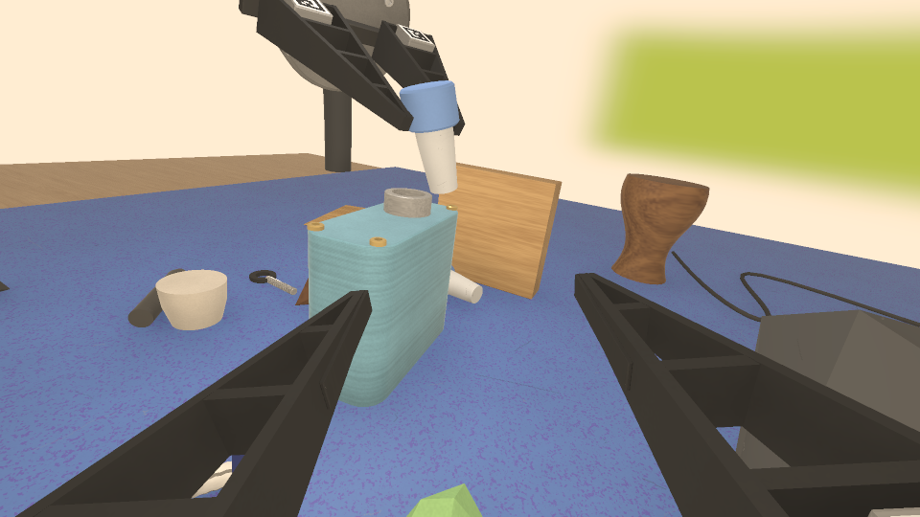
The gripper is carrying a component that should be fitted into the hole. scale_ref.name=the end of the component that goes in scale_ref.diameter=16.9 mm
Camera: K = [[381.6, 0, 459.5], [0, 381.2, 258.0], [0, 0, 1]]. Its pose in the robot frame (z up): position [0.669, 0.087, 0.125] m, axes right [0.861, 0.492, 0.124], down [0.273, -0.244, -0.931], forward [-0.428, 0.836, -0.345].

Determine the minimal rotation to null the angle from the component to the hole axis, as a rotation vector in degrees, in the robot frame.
[-17, 8, 0]
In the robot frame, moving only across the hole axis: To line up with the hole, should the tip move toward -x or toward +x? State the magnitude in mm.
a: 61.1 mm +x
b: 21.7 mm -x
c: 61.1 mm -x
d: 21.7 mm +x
b
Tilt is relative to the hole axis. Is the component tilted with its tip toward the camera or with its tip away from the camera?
It's tilted 10° with its tip away from the camera.
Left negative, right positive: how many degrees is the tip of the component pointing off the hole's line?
16°
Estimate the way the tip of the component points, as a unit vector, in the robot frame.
[0.14, 0.29, -0.95]
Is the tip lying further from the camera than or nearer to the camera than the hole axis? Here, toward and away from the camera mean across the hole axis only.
nearer
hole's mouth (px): x=408, y=192
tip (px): x=443, y=188
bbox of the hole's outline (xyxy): [391, 189, 425, 196]
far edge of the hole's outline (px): x=409, y=189
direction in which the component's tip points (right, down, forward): [0.14, 0.85, 0.51]
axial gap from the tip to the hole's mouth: 6.5 mm
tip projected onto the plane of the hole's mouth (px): x=442, y=202
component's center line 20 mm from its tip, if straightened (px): x=448, y=145
